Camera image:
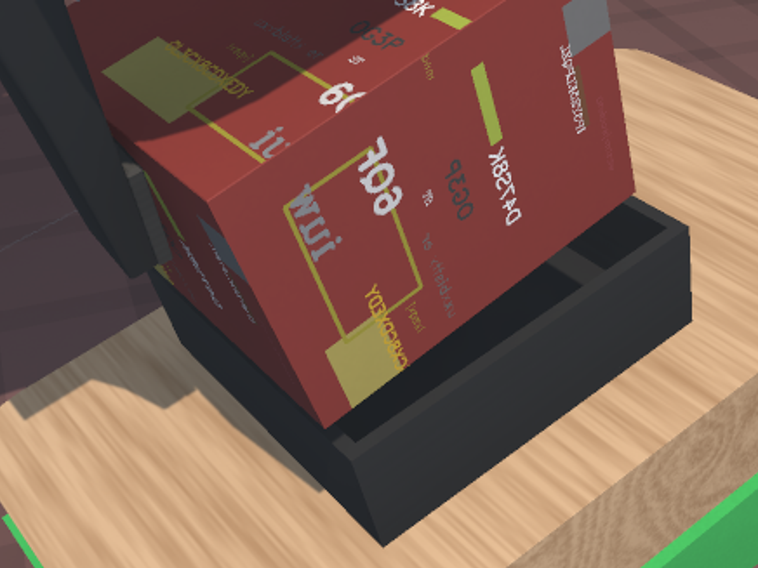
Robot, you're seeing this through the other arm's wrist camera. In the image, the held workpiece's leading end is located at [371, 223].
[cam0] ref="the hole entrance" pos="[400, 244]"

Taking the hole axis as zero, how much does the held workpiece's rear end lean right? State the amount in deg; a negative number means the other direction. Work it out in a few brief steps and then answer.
Leading end at [371, 223]
30 mm back along its center line: [301, 43]
If it were straight, that would be at [317, 34]
The difference has a component of 18.1 px left
At about 8.01 px/mm, that's 18.1 / 8.01 = 2.3 mm
Its rear end leans asin(2.3 / 30) = 4° that way, so its leading end points right
So: -4
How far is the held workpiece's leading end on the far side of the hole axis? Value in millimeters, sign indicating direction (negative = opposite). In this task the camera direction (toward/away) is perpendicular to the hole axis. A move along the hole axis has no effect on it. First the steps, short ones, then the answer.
Leading end at [371, 223], hole at [400, 244]
Gap along the axis ≈ 9.2 mm
Pushed straight in, it lands at [385, 271]
Its miss has a component of 22.2 px to the near side
Scale that way ≈ 4.11 px/mm
Offset = 22.2 / 4.11 = 5.4 mm
So: -5.4
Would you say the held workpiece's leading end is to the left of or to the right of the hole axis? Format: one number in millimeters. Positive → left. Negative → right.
+3.4
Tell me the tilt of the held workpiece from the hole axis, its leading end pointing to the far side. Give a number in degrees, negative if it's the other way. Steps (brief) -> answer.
If it were straight, the held workpiece would be seen about 54° from end-on
It's seen about 52° from end-on
Its rear end leans 54 - 52 = 2° to the near side, so its leading end points to the far side
So: +2
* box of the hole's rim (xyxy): [158, 97, 667, 443]
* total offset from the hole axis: 6.4 mm
